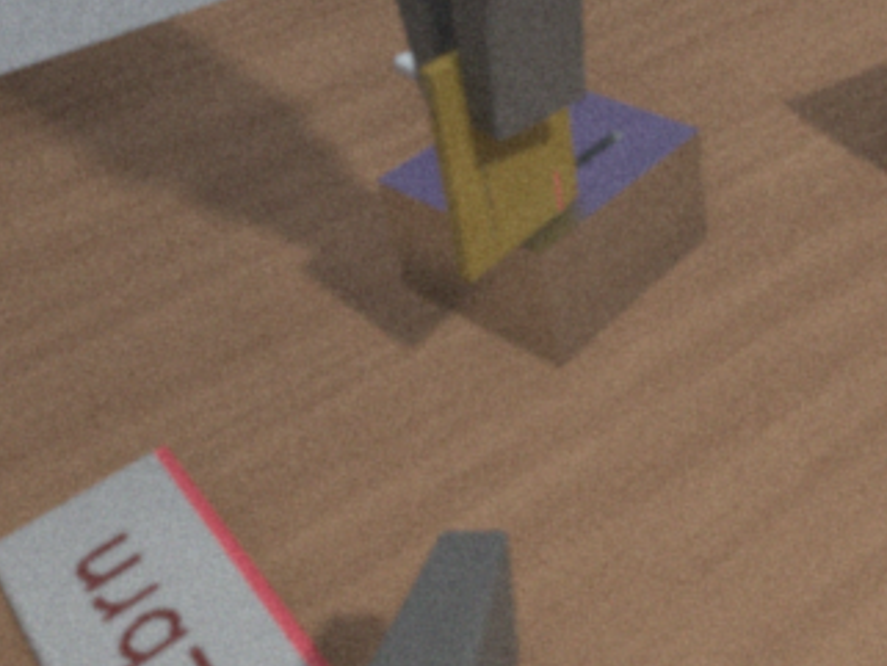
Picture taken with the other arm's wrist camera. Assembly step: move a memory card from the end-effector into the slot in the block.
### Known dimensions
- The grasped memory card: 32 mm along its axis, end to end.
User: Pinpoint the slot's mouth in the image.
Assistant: (569, 168)
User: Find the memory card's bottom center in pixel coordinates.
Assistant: (522, 235)
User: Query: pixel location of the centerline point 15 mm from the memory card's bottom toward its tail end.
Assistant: (508, 146)
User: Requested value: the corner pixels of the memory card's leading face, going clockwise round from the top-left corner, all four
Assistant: (459, 279), (567, 193), (579, 196), (471, 284)
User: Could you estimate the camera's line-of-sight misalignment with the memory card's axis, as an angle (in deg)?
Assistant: 55 degrees
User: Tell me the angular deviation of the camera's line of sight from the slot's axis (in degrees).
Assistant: 57 degrees
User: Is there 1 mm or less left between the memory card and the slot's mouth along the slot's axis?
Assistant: Yes
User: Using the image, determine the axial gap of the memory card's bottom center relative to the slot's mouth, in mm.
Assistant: 0.6 mm
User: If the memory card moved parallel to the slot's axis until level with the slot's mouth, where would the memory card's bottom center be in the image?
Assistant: (523, 239)
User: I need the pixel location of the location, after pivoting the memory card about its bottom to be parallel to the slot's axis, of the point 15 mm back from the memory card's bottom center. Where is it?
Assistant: (505, 148)
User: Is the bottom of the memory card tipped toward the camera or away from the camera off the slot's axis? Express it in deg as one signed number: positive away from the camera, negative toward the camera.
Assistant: -1
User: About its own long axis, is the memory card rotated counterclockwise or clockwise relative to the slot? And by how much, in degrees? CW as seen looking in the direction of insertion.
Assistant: Counterclockwise, 4 degrees
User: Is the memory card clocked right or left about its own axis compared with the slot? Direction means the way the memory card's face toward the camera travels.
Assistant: Right
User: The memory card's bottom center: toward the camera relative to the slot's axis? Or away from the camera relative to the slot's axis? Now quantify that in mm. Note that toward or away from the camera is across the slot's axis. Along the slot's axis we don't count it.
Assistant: Toward, 16.1 mm
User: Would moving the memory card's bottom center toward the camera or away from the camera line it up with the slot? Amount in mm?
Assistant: Away, 16.1 mm
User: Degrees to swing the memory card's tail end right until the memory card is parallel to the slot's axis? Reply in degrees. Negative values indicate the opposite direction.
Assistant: -2
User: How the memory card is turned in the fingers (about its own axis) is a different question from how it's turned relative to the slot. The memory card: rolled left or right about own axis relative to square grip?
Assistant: Right
